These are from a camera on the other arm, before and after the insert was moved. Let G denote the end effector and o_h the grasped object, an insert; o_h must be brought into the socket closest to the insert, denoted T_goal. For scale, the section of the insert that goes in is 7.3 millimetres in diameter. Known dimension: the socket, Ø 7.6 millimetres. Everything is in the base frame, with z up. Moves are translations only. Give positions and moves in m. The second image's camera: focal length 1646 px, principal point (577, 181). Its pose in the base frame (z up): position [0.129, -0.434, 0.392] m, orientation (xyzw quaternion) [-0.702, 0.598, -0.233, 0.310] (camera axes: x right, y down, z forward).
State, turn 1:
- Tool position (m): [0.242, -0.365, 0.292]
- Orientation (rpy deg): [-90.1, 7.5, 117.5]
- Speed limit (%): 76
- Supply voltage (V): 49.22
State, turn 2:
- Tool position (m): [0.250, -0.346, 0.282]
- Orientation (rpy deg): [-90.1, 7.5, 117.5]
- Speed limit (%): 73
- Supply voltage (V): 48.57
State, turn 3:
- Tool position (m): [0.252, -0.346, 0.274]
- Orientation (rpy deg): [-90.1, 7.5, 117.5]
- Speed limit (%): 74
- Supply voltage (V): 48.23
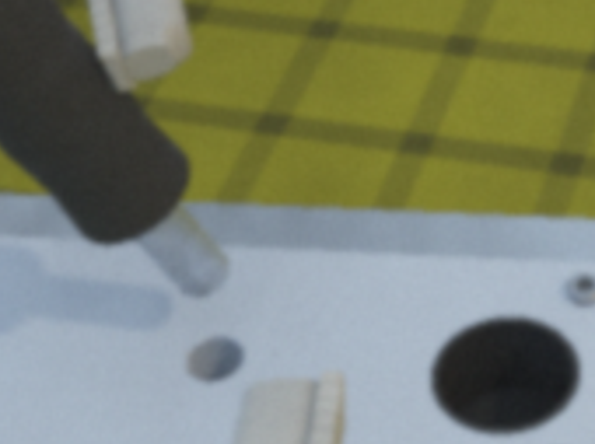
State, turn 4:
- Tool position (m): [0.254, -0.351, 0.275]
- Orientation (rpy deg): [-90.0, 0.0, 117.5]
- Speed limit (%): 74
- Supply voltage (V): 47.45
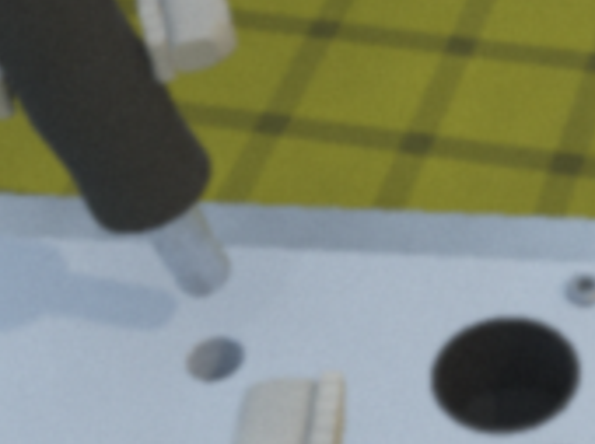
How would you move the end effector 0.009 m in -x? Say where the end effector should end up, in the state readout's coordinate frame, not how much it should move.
[0.245, -0.351, 0.275]
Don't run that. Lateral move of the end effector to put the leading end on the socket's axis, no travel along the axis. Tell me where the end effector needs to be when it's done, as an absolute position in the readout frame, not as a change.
[0.249, -0.352, 0.275]
